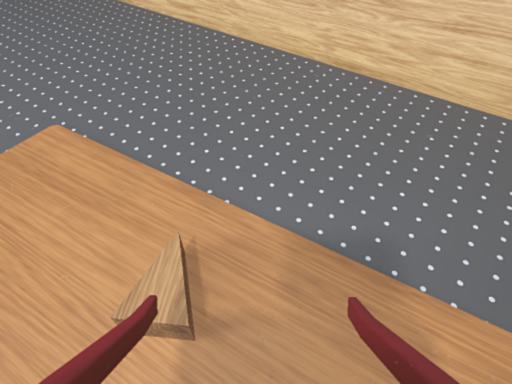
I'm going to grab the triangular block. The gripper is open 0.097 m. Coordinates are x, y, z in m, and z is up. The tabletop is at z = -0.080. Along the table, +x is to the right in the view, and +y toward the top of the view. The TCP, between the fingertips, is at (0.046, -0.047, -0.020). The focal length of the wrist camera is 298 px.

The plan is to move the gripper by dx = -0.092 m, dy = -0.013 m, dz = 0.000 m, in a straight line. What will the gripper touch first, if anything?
Nothing

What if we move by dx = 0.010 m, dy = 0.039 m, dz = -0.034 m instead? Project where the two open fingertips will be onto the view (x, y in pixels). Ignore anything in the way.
(196, 268) and (338, 269)

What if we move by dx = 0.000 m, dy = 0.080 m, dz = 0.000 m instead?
(183, 189) and (323, 191)
